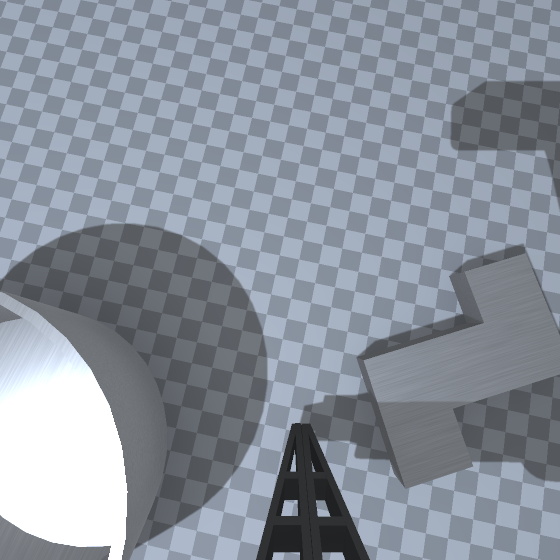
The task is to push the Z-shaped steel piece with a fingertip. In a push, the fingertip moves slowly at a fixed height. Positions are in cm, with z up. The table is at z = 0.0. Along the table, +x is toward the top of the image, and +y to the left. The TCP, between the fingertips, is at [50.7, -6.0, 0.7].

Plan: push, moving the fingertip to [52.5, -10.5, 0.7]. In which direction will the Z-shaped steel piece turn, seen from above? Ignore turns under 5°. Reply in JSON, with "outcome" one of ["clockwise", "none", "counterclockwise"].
{"outcome": "none"}

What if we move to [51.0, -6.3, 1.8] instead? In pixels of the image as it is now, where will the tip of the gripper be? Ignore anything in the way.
[309, 431]
